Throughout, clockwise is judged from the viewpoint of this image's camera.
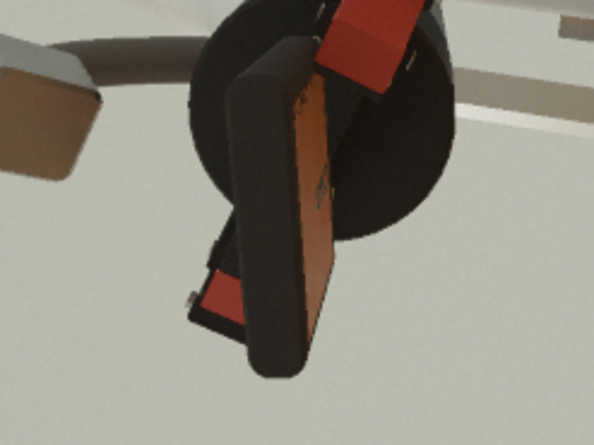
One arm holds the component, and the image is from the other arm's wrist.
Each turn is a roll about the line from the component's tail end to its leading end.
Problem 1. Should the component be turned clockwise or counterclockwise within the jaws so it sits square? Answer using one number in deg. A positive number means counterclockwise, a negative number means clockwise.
-28
